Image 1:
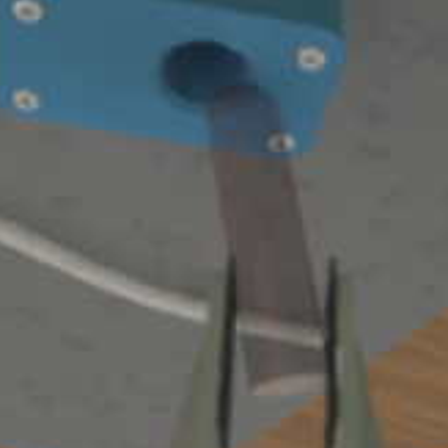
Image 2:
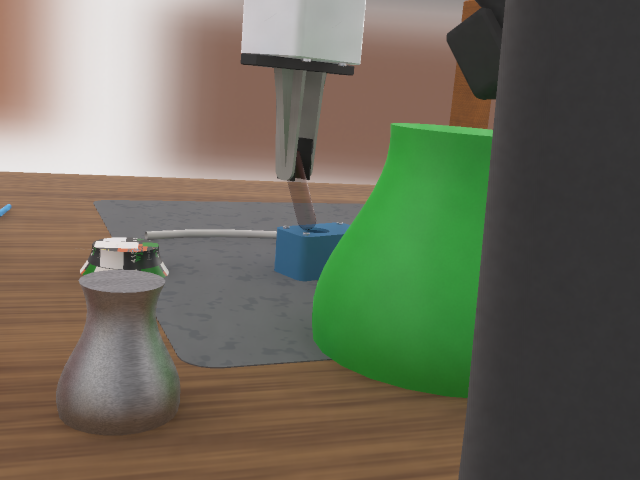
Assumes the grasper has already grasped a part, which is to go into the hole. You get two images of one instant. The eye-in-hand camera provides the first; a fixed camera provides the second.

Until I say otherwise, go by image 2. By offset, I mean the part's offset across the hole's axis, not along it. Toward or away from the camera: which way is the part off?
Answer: Toward the camera
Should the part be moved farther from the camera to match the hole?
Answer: Yes
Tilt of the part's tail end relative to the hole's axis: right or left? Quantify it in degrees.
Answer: left, 18°
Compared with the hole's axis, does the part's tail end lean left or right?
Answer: left
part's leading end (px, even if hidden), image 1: (237, 89)
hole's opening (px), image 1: (204, 78)
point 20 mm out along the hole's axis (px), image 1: (194, 176)
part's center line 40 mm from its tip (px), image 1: (282, 333)
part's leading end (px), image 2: (309, 229)
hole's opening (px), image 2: (315, 230)
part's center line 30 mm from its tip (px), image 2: (297, 181)
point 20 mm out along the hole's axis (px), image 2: (318, 197)
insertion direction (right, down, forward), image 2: [-0.08, 0.97, 0.21]
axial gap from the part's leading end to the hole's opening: 1 mm
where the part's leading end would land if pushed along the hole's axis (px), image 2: (308, 230)
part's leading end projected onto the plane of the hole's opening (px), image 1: (237, 85)
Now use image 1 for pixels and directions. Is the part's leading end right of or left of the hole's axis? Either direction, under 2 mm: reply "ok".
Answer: right
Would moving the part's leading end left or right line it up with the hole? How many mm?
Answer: left, 5 mm
